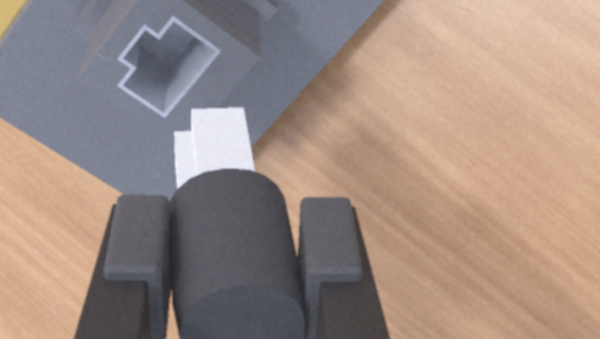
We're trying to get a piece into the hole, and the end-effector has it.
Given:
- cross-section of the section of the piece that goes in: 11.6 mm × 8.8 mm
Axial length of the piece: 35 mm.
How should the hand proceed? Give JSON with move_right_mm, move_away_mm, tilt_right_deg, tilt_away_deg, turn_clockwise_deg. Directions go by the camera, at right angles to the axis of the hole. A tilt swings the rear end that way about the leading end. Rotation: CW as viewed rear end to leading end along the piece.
{"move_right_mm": -7.2, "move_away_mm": -5.4, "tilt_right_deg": -6, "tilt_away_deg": -4, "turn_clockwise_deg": 37}

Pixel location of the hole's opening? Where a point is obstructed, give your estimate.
[168, 68]

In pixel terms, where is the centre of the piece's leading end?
[217, 145]

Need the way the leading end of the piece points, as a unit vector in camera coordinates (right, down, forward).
[-0.14, -0.64, 0.76]

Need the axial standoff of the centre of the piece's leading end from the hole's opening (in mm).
10.1 mm

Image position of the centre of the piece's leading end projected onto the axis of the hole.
[164, 103]

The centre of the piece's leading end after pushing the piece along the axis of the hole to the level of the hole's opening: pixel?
[218, 109]
